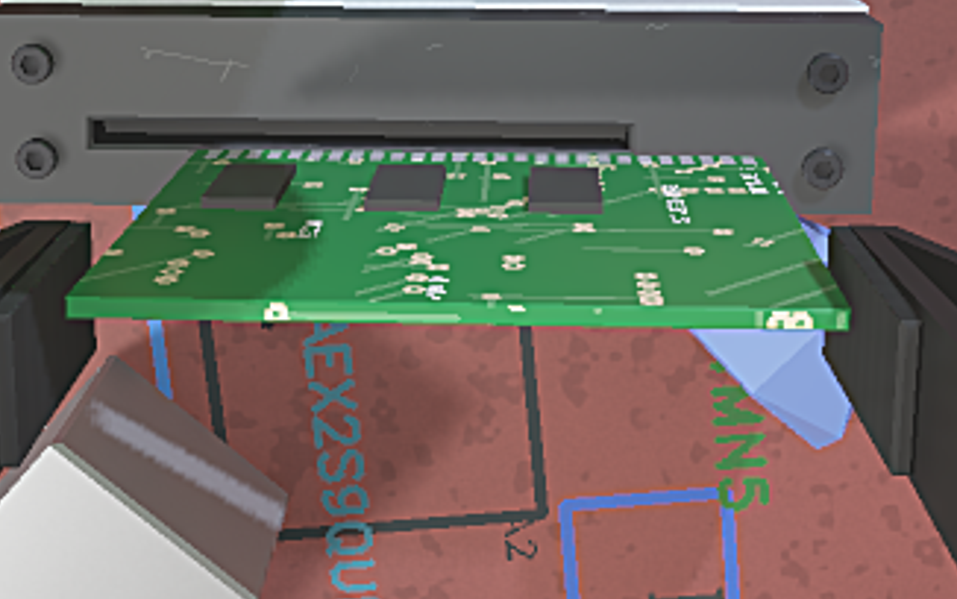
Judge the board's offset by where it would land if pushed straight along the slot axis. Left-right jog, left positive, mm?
12.4 mm
